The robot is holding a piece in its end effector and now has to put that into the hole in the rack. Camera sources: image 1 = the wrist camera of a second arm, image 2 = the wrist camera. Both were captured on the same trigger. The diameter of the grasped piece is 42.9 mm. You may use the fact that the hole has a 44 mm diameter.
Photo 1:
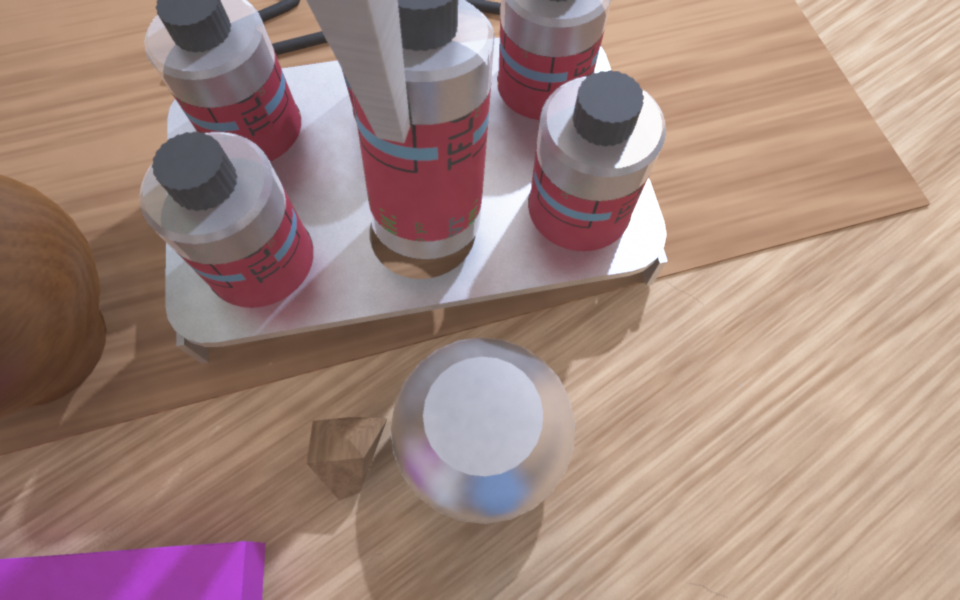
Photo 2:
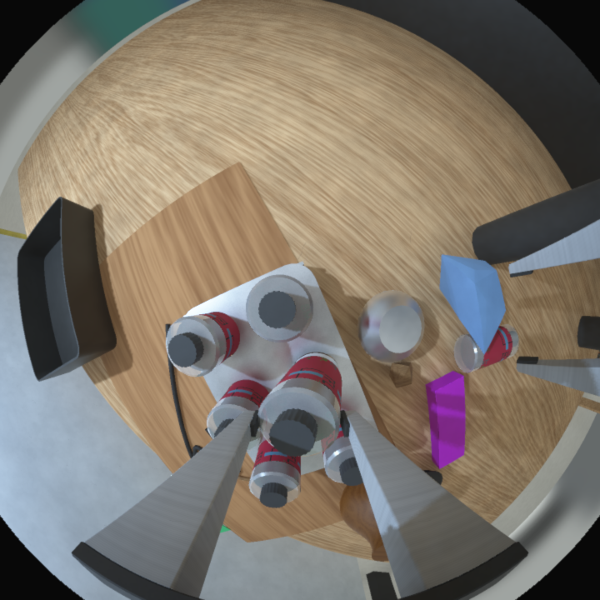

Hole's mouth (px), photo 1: [422, 230]
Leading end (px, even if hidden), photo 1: [426, 218]
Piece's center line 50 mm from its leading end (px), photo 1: [422, 118]
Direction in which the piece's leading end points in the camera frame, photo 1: [-0.05, 0.55, 0.83]
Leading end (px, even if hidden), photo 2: [316, 377]
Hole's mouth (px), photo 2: [315, 375]
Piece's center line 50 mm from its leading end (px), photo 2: [306, 401]
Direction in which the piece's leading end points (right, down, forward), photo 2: [0.19, 0.01, 0.98]
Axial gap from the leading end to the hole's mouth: 10.4 mm
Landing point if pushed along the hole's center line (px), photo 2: [315, 373]
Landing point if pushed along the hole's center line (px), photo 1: [428, 231]
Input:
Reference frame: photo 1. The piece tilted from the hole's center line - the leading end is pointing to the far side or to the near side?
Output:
Near side
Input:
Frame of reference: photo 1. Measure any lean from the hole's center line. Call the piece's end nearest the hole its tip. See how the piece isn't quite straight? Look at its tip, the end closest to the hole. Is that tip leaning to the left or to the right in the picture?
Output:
Left
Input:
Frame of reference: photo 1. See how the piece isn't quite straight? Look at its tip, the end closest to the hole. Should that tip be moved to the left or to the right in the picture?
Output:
Right
